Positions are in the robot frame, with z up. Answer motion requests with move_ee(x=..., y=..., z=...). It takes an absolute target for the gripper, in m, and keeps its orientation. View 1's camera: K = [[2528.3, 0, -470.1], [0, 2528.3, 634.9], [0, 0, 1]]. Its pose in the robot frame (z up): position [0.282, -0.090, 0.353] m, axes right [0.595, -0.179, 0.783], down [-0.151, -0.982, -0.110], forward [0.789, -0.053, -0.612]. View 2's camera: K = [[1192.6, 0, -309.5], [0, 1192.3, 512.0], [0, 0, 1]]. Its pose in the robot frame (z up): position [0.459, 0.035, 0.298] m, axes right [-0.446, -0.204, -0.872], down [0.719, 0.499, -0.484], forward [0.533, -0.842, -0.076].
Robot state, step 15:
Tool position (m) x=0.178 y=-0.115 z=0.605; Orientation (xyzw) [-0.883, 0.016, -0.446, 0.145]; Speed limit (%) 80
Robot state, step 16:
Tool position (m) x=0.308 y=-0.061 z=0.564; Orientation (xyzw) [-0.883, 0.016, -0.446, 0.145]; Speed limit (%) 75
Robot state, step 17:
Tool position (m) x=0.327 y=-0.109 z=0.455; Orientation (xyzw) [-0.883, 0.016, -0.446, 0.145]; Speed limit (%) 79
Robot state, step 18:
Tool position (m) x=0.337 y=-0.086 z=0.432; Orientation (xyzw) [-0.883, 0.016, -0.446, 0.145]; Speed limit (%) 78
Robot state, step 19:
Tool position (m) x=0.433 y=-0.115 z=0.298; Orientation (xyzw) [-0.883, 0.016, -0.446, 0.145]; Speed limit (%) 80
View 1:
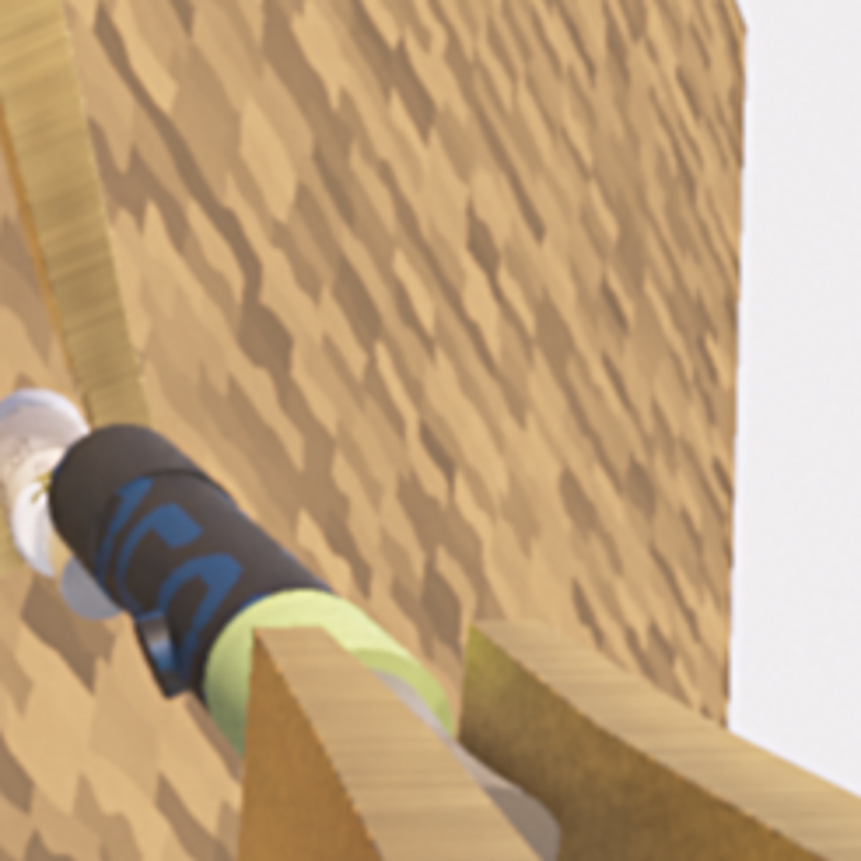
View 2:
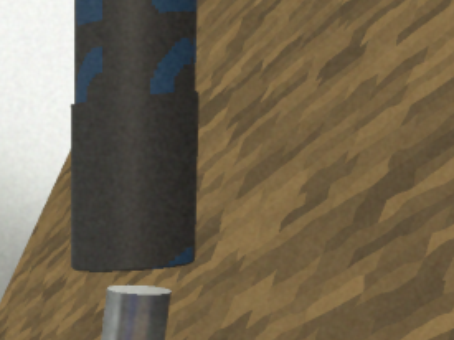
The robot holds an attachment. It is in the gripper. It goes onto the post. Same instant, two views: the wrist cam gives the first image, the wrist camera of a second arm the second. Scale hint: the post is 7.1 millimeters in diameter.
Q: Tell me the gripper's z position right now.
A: 0.298 m
